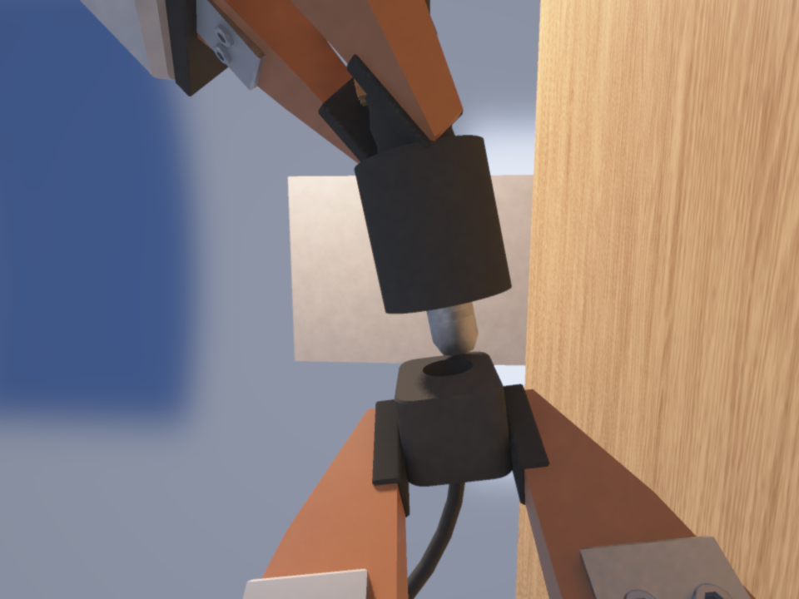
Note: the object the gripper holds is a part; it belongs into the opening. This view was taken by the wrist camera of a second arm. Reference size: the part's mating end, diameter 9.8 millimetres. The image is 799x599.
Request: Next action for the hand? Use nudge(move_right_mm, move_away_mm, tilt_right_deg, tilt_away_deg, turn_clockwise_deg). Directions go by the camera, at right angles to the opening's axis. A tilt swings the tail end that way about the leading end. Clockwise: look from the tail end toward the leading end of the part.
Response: nudge(-2.6, -5.6, 4, -4, 0)
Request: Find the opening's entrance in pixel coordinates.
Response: [447, 367]
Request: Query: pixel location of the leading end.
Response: [458, 350]
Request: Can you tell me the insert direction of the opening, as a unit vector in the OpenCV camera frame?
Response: [0.15, 0.97, 0.17]
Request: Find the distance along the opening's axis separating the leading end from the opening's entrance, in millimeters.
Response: 1.4 mm
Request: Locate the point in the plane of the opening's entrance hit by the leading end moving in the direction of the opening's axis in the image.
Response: [459, 357]
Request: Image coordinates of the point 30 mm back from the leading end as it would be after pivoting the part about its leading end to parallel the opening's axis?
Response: [439, 208]
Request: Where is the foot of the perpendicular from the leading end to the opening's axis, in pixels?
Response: [446, 360]
